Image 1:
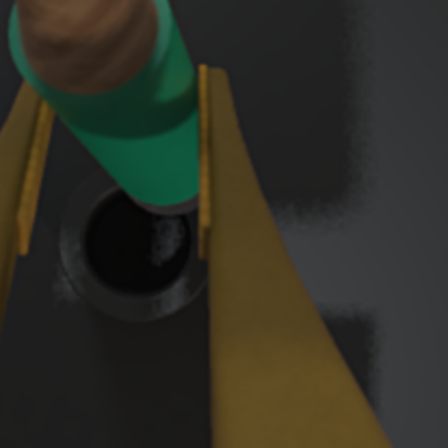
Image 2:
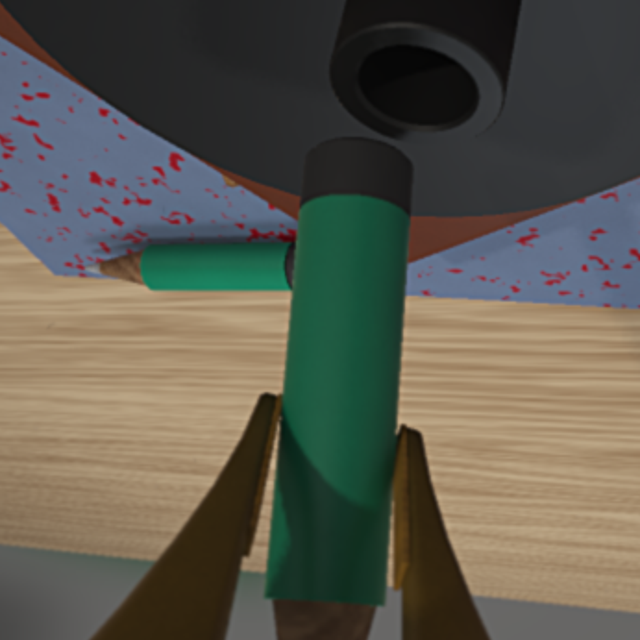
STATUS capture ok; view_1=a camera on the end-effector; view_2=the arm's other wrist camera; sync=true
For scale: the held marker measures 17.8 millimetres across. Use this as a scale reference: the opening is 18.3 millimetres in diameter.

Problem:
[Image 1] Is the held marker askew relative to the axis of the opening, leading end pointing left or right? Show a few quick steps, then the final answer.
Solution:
Leading end at (172, 162)
50 mm back along its center line: (121, 78)
If it were straight, that would be at (176, 126)
The difference has a component of 55.9 px left
At about 8.06 px/mm, that's 55.9 / 8.06 = 6.9 mm
Its back end leans asin(6.9 / 50) = 8° that way, so its leading end points right
Answer: Right

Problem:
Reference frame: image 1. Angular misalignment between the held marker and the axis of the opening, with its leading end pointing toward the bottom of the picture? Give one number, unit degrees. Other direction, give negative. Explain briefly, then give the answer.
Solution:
Leading end at (172, 162)
50 mm back along its center line: (121, 78)
If it were straight, that would be at (176, 126)
The difference has a component of 48.2 px toward the top of the picture
At about 7.98 px/mm, that's 48.2 / 7.98 = 6.0 mm
Its back end leans asin(6.0 / 50) = 7° that way, so its leading end points toward the bottom of the picture
Answer: +7

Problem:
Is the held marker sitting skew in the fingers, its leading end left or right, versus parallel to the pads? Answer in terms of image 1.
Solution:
Right

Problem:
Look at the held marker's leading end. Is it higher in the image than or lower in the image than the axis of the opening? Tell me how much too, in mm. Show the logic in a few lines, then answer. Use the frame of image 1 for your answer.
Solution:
Leading end at (172, 162), opening at (137, 239)
Gap along the axis ≈ 6.3 mm
Pushed straight in, it lands at (171, 166)
Its miss has a component of 73.1 px toward the top of the picture
Scale that way ≈ 5.89 px/mm
Offset = 73.1 / 5.89 = 12.4 mm
Answer: Higher, 12.4 mm
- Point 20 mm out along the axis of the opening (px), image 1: (135, 236)
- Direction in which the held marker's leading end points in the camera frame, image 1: [0.11, 0.30, 0.95]
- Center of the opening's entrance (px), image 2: (415, 90)
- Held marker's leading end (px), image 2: (359, 160)
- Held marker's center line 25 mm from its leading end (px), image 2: (347, 307)
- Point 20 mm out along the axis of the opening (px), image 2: (392, 200)
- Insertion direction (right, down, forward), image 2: [0.18, -0.91, 0.36]
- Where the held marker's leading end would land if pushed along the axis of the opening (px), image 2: (366, 128)

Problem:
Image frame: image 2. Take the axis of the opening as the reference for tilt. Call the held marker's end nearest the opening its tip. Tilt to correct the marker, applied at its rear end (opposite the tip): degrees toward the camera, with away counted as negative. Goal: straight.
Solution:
7°
